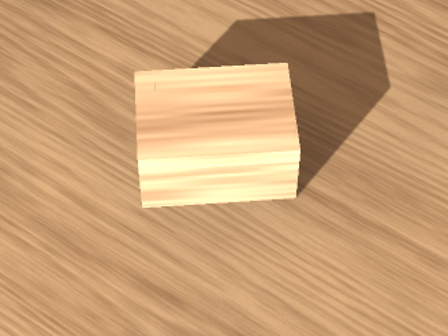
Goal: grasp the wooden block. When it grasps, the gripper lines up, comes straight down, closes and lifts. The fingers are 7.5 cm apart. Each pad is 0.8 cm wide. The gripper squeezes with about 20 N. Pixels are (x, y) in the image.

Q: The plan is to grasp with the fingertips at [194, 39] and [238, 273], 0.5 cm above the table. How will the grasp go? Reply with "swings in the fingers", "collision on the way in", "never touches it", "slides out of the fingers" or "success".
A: success
